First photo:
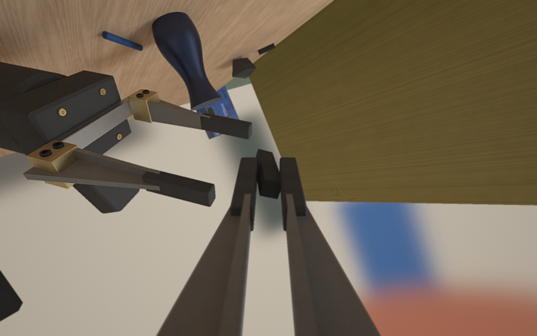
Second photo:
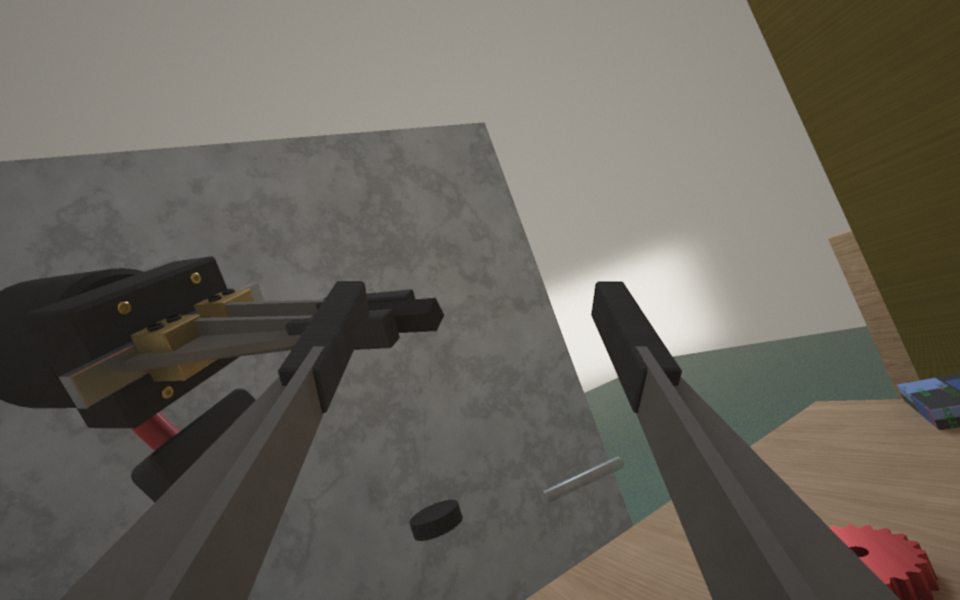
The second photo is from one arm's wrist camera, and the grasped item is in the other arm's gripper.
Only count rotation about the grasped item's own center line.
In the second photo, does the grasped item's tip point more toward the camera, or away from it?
Toward

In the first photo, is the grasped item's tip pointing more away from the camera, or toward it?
Away

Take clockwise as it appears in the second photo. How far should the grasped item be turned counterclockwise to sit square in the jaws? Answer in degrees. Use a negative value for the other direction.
-17.5
